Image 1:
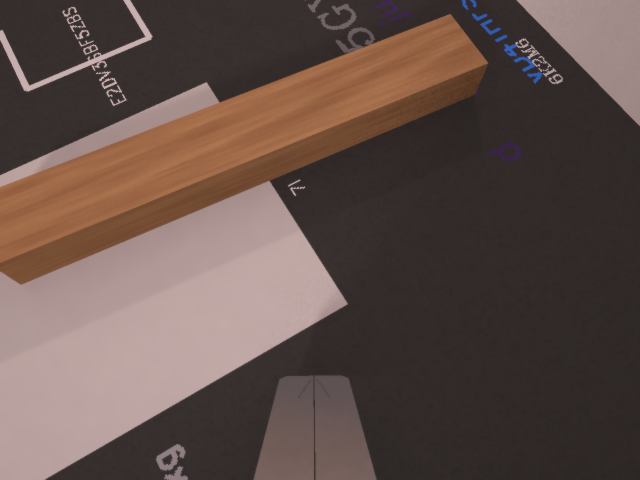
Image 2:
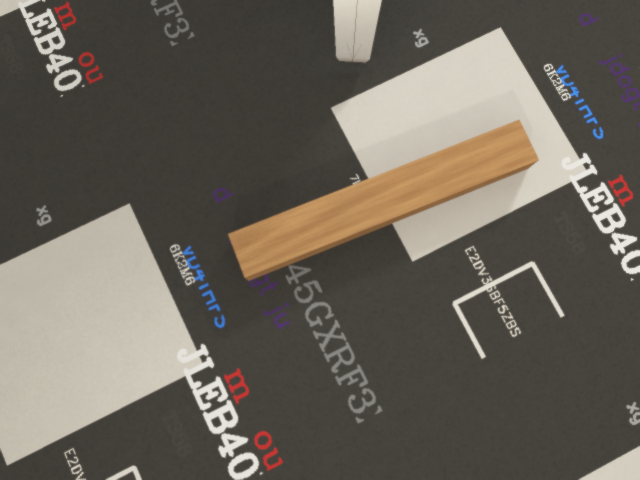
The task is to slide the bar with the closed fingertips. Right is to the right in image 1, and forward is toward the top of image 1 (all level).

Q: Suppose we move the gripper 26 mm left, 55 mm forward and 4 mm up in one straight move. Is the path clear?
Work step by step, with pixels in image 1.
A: Path of the gripper's tip: (314, 386) to (207, 146)
Height above the table: 6 mm to 10 mm
After 48 mm, a finger hits the bar at (203, 182).
Answer: No.
